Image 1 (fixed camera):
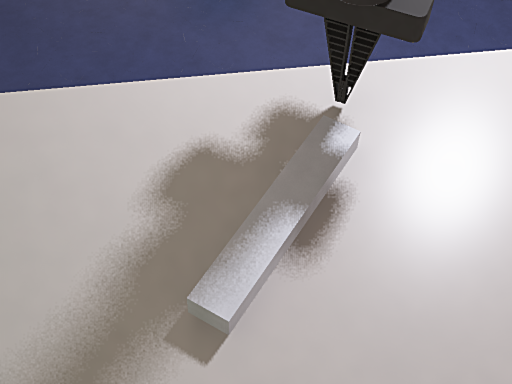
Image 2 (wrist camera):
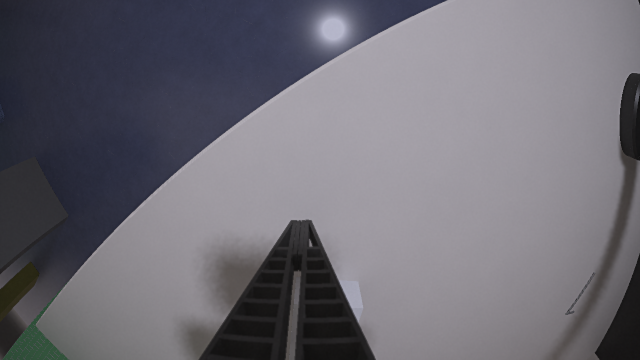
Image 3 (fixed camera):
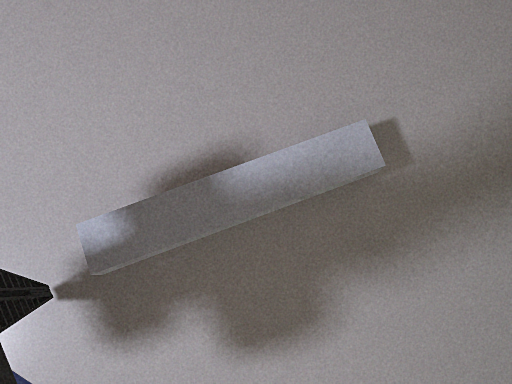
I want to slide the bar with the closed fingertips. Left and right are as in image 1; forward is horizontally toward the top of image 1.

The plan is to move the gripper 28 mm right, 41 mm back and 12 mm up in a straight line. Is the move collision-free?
Yes
